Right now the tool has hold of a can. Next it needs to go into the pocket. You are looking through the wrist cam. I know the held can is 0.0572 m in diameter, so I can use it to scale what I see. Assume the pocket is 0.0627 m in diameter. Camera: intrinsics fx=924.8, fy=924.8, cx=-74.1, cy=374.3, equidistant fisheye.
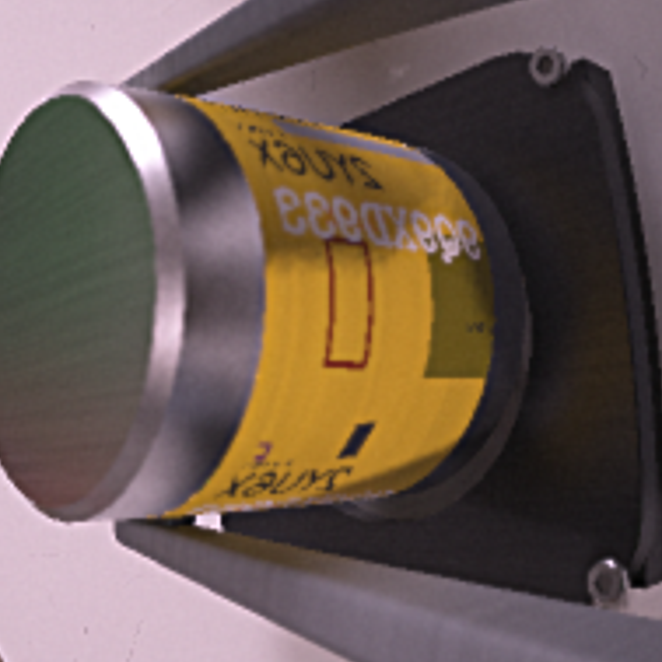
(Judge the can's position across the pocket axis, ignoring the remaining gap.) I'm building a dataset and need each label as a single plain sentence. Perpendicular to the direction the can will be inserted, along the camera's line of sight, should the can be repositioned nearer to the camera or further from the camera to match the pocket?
It should be repositioned further from the camera.
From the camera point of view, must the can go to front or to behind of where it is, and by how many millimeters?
To behind, 4.6 mm
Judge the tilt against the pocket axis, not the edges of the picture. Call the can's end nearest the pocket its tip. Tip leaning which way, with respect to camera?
Toward the camera.
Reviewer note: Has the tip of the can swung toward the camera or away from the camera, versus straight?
The tip has swung 3° toward the camera.
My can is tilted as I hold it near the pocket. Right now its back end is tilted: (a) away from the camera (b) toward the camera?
a
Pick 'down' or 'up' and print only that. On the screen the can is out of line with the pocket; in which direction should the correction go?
down
